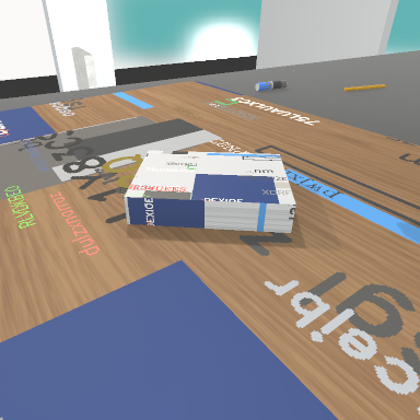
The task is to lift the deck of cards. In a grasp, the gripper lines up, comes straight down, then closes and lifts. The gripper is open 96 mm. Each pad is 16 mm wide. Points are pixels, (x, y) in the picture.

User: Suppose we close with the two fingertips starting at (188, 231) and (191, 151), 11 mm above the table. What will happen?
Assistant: It's held firmly, and lifts cleanly.
